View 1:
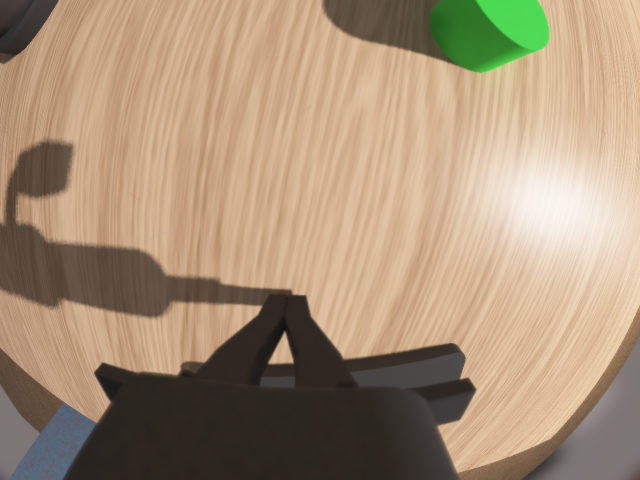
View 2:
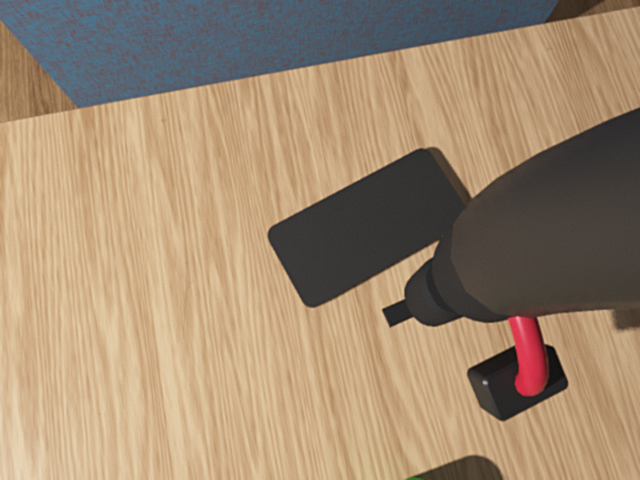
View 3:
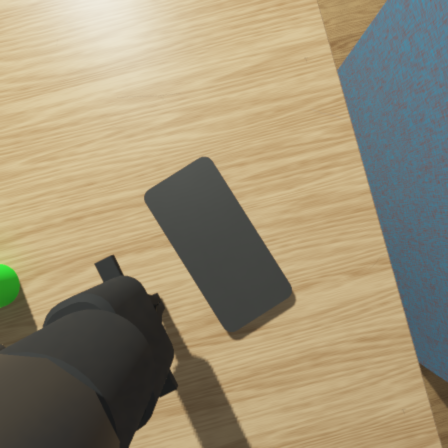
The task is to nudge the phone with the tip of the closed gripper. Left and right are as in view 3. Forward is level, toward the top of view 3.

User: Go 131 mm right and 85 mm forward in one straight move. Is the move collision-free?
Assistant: No.
